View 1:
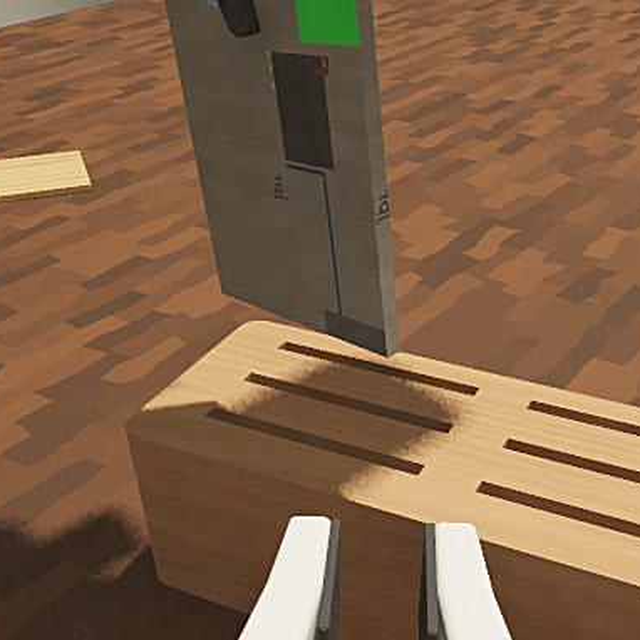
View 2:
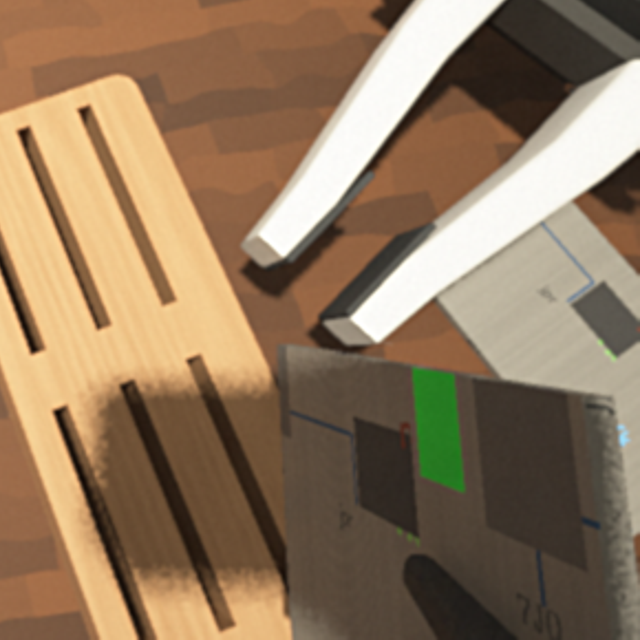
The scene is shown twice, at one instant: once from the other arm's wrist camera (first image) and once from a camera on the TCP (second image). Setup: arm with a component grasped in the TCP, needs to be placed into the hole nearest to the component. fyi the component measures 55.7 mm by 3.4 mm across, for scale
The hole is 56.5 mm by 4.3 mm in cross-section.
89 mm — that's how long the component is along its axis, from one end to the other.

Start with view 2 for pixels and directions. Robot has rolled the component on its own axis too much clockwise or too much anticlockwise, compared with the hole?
clockwise
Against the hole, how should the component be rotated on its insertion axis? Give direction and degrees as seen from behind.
Anticlockwise 22°
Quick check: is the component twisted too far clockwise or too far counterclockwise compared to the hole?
clockwise
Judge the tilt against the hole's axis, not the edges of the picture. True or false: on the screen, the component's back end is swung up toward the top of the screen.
False
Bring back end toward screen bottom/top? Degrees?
Toward screen top, 6°
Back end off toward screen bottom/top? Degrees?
Toward screen bottom, 6°
